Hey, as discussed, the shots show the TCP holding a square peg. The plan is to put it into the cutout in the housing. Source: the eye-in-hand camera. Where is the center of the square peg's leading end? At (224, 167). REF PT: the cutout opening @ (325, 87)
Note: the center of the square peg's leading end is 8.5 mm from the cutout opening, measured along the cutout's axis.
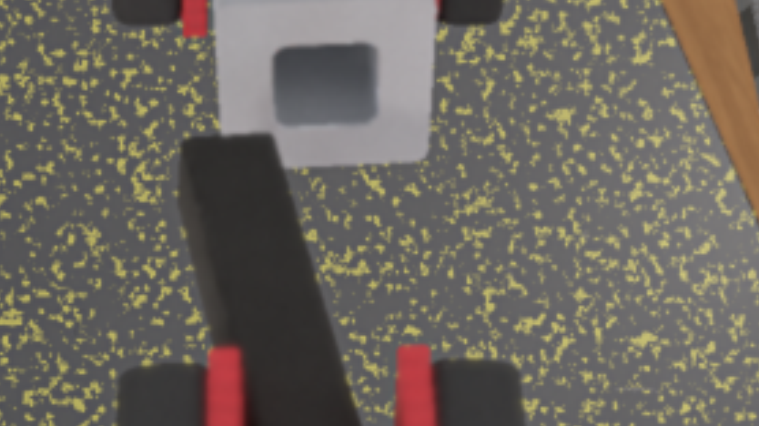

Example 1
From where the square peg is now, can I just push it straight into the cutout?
No. Tilt the square peg's rear end 9° left, pivoting on its tip. Twist it 6° counterclockwise, as seen from its rear end. Move the square peg 9 mm right and 1 mm to the near side. Then slide it straight in.

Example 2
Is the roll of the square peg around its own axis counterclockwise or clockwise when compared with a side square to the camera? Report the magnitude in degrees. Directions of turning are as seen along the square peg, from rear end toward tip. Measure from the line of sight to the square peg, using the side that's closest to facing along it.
15° clockwise
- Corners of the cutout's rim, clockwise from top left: (272, 48), (378, 43), (376, 124), (274, 129)
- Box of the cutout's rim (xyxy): [272, 43, 378, 129]
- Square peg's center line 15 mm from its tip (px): (259, 294)
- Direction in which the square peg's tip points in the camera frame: [-0.21, -0.77, 0.60]
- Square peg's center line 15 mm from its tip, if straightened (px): (231, 298)
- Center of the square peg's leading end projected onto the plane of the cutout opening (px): (221, 100)
